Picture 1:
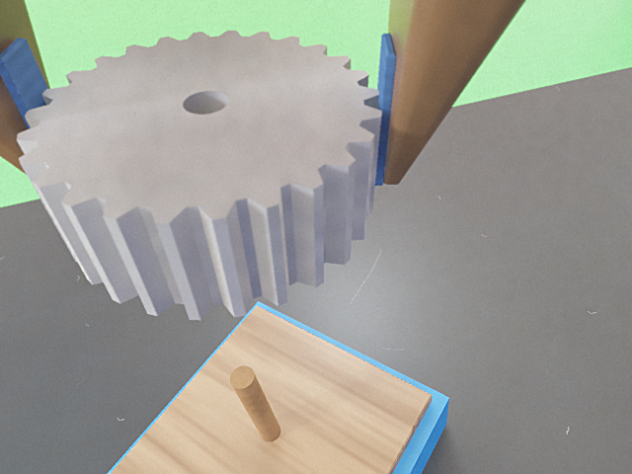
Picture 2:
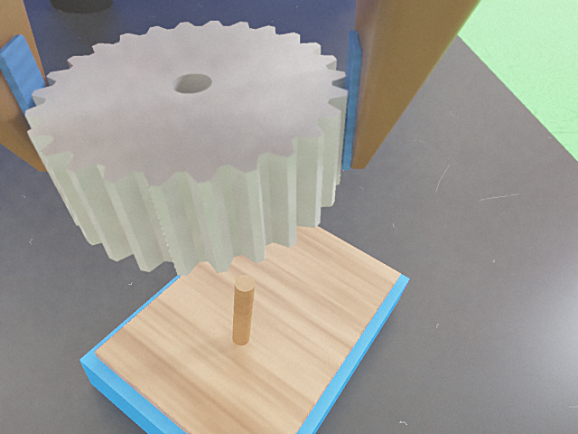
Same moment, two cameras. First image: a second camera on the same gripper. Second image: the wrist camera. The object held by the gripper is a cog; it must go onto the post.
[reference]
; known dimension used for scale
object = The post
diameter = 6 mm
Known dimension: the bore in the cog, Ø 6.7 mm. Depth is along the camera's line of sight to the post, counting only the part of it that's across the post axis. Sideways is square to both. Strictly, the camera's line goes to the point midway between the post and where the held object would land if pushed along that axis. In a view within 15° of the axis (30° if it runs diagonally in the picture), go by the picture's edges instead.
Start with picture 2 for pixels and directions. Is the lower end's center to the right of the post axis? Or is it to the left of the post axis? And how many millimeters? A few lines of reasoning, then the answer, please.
Lower end at (208, 170), post at (245, 283)
Gap along the axis ≈ 47.7 mm
Pushed straight on, it lands at (211, 304)
Its miss has a component of 33.0 px left
Scale that way ≈ 3.58 px/mm
Offset = 33.0 / 3.58 = 9.2 mm
So: 9.2 mm left
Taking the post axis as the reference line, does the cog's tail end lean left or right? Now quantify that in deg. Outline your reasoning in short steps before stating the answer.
Lower end at (208, 170)
10 mm back along its center line: (200, 126)
If it were straight, that would be at (207, 127)
The difference has a component of 7.4 px left
At about 5.65 px/mm, that's 7.4 / 5.65 = 1.3 mm
Its tail end leans asin(1.3 / 10) = 7° that way, so its lower end points right
So: 7° left
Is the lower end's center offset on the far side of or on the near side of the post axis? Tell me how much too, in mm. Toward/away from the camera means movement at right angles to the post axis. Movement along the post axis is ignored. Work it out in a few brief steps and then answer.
Picture 2: lower end at (208, 170), post at (245, 283)
Picture 1: lower end at (225, 198), post at (242, 377)
Let g be the gap along the axis, d the offset away from picture 2's camera, and s the offset to the right in picture 2
s ≈ -9.2 mm
In picture 2 it looks 21.5 mm out along the axis: 0.59 g + 0.81 d + 0.05 s = 21.5
In picture 1 it looks 28.3 mm out along the axis: 0.55 g - 0.75 d + 0.37 s = 28.3
Solving: g = 47.5 mm, d = -7.5 mm
So: 7.5 mm to the near side
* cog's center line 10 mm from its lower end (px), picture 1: (215, 150)
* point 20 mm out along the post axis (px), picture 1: (217, 329)
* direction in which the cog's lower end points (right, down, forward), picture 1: [0.02, 0.69, 0.72]
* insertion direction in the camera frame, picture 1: [0.15, 0.68, 0.72]
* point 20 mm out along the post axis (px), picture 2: (248, 236)
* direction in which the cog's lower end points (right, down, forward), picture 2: [0.02, 0.69, 0.72]
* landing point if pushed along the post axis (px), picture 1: (279, 344)
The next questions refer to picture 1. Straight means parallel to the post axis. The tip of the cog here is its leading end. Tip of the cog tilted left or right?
Left
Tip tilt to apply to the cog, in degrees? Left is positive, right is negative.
-7°
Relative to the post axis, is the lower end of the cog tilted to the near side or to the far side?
far side
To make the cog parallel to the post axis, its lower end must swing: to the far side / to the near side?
near side
